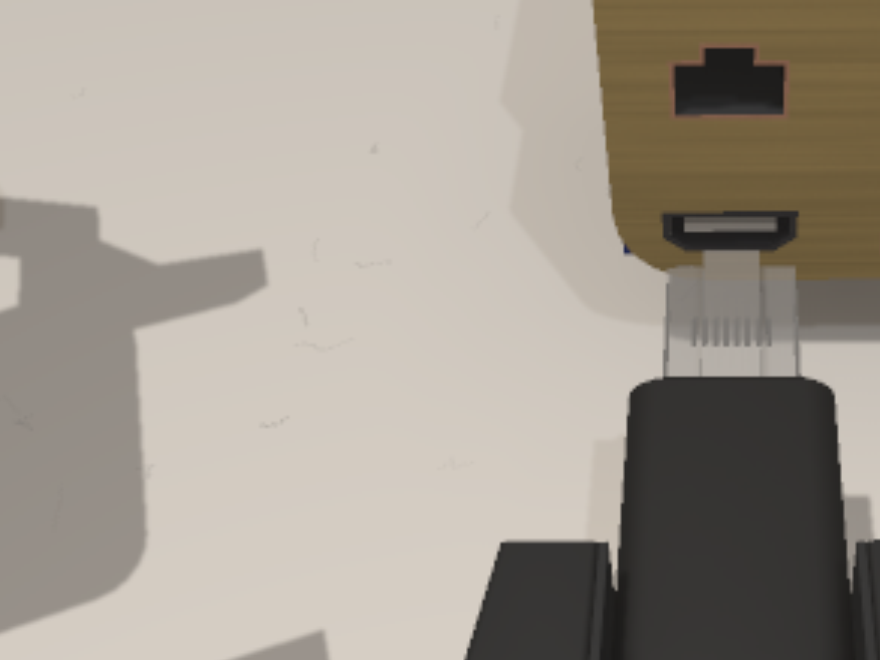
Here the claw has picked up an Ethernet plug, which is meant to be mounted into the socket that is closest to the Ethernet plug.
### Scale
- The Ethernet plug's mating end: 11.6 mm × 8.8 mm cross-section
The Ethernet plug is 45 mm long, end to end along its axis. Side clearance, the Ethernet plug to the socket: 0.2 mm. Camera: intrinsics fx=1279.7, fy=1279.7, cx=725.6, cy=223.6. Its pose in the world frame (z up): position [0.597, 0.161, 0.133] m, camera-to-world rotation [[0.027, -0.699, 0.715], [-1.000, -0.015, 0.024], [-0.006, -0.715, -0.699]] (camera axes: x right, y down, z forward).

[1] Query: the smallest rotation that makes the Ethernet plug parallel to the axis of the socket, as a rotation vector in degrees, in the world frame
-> [0, 0, 0]

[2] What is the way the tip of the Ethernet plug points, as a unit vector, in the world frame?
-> [1.00, 0.03, 0.00]

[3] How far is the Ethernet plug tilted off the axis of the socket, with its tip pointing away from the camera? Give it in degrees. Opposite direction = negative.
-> 0

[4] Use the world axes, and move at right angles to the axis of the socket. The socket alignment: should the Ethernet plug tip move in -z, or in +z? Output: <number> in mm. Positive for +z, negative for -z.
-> 0
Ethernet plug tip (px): (731, 290)
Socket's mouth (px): (729, 90)
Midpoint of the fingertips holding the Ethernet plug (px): (732, 612)
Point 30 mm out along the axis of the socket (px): (730, 292)
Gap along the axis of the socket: 30 mm
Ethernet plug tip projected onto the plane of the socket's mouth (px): (730, 90)
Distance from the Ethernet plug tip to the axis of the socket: 0 mm
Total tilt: 0°
